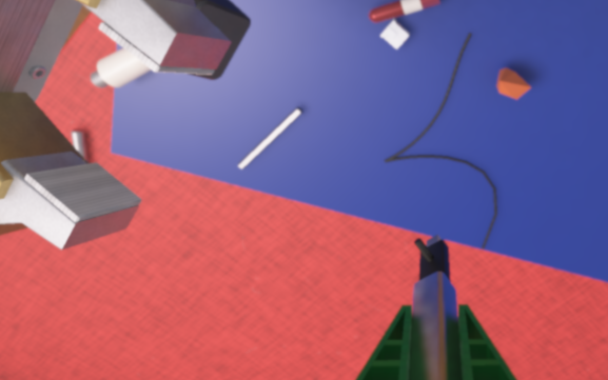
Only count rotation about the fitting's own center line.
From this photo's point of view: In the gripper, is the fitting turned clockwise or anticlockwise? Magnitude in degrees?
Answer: 31° anticlockwise
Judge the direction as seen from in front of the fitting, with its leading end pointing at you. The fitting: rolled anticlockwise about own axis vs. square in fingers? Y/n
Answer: No
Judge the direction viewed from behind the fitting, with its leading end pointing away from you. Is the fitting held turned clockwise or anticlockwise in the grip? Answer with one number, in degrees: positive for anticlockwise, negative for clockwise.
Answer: 31
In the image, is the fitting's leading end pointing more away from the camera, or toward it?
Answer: Away
